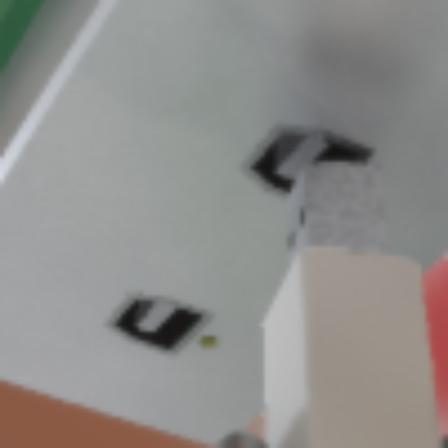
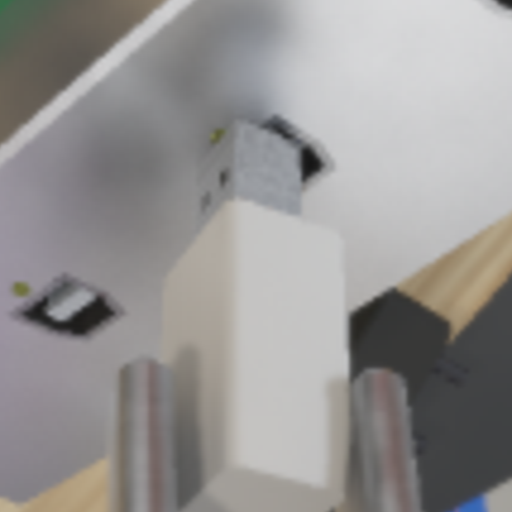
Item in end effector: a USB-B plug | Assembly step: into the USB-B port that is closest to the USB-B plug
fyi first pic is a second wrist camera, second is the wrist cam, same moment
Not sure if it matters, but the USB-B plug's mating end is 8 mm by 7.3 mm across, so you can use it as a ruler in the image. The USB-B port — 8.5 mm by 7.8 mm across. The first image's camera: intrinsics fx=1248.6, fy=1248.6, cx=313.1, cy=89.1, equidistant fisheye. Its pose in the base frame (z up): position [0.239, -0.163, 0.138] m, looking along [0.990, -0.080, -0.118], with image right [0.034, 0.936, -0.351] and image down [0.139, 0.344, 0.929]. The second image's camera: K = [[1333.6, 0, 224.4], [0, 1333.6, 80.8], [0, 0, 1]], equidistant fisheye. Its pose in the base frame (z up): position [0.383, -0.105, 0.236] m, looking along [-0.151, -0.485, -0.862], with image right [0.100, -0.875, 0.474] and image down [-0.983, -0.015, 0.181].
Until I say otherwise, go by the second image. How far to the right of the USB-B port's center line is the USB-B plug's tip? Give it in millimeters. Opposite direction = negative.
-2.2
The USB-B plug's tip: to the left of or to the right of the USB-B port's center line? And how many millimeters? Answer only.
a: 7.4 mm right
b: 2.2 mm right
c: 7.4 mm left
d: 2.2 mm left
d
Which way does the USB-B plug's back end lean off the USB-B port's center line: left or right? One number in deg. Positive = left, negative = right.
2
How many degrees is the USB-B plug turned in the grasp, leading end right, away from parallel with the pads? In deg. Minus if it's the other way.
3
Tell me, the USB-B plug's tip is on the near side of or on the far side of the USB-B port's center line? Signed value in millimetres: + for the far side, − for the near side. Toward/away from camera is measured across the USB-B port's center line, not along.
-2.7
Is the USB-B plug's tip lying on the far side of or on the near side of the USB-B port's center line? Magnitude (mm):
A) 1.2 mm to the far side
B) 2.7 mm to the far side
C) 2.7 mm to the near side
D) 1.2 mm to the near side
C
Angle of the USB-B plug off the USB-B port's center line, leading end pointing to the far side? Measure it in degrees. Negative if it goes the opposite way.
3
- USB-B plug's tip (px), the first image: (331, 185)
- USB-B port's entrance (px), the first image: (302, 164)
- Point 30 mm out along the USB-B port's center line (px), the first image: (297, 445)
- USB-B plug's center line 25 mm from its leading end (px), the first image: (348, 419)
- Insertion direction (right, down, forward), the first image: [0.01, -0.71, 0.70]
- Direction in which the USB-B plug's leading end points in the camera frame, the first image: [-0.05, -0.74, 0.67]
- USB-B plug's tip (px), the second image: (250, 156)
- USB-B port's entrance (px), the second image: (274, 165)
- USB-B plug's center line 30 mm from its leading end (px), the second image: (251, 432)
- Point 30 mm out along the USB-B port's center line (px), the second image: (296, 445)
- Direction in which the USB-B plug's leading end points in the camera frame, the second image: [0.01, -0.68, 0.73]
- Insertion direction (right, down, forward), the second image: [-0.04, -0.72, 0.70]
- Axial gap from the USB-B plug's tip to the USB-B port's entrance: 0.9 mm
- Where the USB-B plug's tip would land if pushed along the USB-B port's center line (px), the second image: (249, 149)
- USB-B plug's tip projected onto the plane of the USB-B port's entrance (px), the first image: (331, 178)
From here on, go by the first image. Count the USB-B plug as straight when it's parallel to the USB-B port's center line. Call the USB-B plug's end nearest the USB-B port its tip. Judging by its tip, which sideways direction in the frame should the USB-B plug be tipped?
Right
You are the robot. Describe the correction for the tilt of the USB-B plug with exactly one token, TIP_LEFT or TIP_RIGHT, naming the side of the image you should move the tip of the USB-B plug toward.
TIP_RIGHT
